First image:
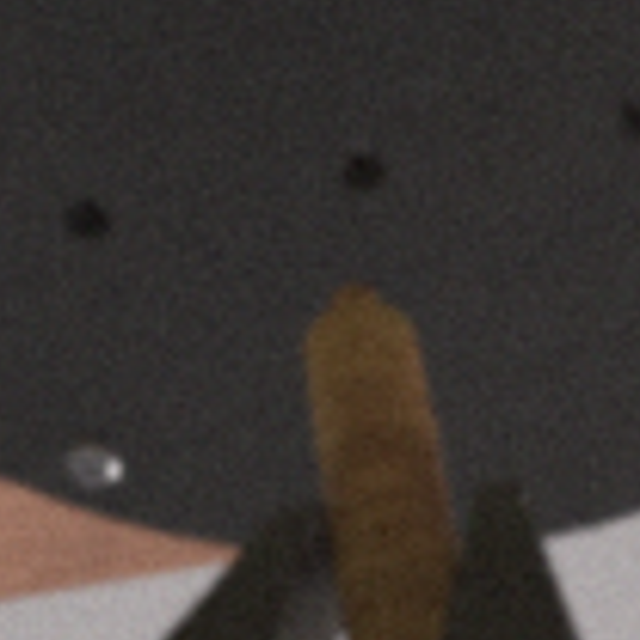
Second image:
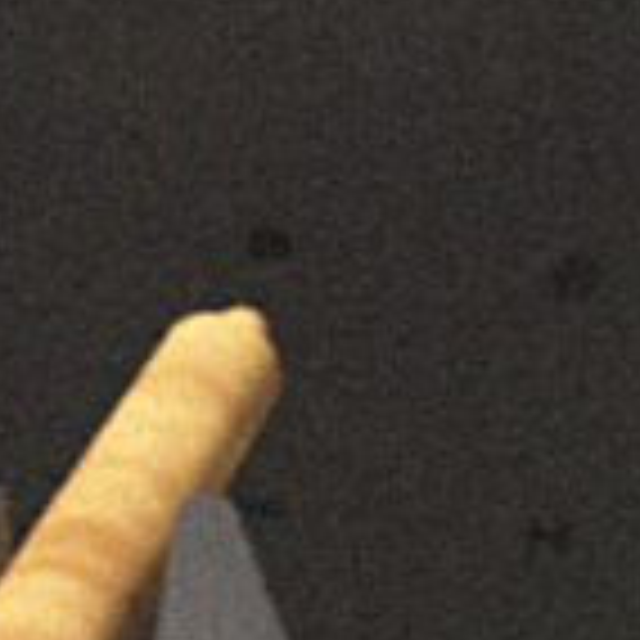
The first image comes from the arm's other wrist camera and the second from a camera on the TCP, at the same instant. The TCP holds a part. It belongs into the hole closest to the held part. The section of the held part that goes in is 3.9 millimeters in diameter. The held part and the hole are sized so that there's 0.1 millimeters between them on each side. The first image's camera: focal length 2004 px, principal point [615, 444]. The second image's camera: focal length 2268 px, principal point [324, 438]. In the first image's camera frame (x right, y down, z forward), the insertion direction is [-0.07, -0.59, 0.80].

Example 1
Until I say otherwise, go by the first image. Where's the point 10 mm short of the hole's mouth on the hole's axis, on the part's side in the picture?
[359, 224]
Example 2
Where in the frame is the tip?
[353, 301]
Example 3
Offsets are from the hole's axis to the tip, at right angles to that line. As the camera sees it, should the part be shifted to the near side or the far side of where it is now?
the near side
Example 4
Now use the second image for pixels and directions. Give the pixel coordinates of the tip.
[244, 331]
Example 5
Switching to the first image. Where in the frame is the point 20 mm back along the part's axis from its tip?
[376, 439]
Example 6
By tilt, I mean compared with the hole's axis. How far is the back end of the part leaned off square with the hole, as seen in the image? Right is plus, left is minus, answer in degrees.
7°
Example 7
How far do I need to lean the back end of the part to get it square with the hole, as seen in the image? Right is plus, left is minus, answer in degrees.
-7°
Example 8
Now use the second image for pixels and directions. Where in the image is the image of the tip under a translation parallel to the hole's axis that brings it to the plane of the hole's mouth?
[279, 223]
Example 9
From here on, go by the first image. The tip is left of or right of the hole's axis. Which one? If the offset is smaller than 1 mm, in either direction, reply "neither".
neither
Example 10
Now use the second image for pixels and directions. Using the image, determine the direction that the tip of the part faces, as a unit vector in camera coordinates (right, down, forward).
[0.24, -0.47, 0.85]
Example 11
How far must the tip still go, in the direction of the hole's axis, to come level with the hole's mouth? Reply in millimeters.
18.7 mm
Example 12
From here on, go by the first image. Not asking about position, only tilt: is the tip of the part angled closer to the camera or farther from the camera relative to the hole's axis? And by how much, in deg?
1° closer
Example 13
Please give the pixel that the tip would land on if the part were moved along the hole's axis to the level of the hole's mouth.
[359, 197]
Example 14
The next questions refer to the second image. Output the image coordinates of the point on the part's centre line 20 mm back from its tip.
[168, 453]
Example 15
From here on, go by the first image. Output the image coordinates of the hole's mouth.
[362, 171]
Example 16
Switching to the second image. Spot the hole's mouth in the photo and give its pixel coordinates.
[268, 249]
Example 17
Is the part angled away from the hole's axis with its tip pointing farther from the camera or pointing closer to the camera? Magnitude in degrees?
1° farther
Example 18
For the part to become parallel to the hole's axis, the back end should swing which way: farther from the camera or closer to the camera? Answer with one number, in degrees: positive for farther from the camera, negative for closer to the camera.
1
